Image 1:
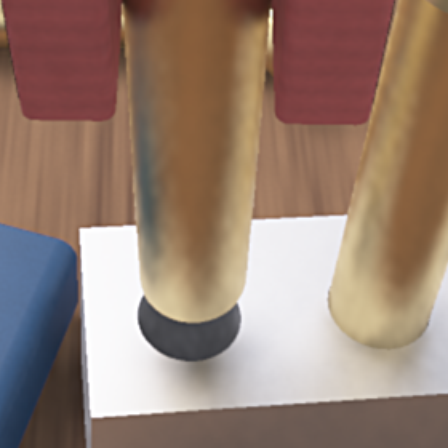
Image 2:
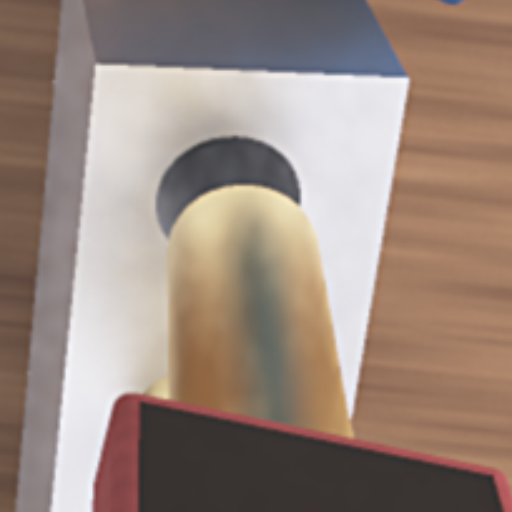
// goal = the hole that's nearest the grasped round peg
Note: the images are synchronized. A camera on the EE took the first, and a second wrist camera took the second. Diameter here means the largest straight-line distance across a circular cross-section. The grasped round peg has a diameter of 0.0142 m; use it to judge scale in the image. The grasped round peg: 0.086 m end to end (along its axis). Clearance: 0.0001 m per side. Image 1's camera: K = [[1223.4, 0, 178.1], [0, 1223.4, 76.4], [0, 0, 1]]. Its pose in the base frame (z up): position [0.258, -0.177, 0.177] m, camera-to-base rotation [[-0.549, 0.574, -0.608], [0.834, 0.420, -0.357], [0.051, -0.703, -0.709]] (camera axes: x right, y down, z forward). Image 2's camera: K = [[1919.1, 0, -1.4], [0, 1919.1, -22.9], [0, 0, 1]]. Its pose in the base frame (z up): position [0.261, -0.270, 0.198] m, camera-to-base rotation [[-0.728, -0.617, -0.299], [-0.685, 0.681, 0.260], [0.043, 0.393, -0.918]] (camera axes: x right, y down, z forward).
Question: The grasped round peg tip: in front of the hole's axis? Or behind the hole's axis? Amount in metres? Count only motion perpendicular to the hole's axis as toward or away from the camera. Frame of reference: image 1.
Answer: 0.0000 m

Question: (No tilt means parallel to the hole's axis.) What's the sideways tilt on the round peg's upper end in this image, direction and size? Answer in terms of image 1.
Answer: Left, 2°

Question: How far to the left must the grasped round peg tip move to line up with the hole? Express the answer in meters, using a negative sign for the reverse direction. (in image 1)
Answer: 0.0000

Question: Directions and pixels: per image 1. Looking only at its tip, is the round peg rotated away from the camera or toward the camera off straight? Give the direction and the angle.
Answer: Away from the camera, 8°
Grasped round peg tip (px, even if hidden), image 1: (192, 278)
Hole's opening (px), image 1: (189, 315)
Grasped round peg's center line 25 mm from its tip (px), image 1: (194, 176)
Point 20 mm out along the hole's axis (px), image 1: (198, 225)
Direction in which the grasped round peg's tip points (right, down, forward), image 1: [0.00, 0.60, 0.80]
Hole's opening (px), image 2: (228, 201)
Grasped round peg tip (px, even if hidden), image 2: (242, 247)
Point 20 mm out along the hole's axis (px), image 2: (262, 313)
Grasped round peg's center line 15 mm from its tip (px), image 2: (249, 326)
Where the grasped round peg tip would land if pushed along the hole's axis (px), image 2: (228, 200)
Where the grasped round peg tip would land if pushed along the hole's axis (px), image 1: (189, 315)

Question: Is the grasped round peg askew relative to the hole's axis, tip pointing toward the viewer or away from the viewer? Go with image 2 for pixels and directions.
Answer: Away

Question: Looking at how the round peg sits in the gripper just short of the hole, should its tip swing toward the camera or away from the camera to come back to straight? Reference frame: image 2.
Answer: Its tip should swing 6° toward the camera.

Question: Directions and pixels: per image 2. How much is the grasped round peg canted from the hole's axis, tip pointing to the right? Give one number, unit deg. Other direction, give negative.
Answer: 5
